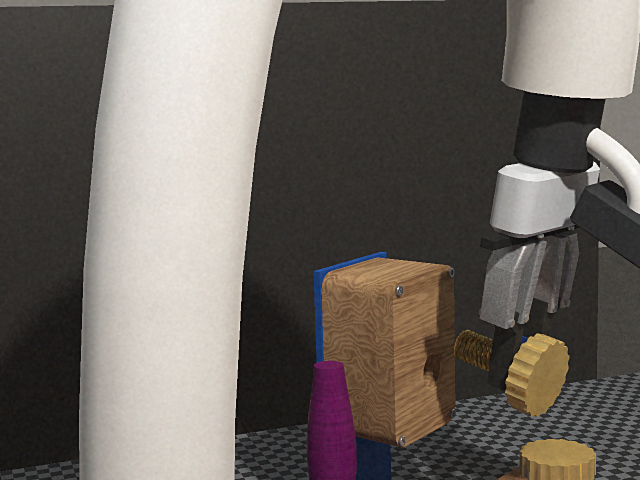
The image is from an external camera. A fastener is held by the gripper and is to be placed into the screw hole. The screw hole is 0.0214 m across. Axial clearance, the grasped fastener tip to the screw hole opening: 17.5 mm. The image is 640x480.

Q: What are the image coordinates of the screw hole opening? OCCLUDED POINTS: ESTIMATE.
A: (433, 370)
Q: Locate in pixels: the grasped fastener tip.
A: (462, 343)
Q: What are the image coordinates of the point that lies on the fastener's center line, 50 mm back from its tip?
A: (530, 371)
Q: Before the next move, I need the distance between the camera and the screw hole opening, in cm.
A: 68.1 cm
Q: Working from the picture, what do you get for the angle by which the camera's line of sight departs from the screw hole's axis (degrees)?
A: 60 degrees
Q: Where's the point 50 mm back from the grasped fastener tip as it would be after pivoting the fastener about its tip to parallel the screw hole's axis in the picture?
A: (534, 355)
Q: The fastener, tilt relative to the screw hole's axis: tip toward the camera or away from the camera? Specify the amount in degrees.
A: away, 1 degree
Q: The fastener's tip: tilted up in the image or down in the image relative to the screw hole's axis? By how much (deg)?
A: up, 12 degrees
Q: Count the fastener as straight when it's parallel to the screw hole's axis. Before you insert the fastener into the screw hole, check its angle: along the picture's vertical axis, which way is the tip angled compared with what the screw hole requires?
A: Up
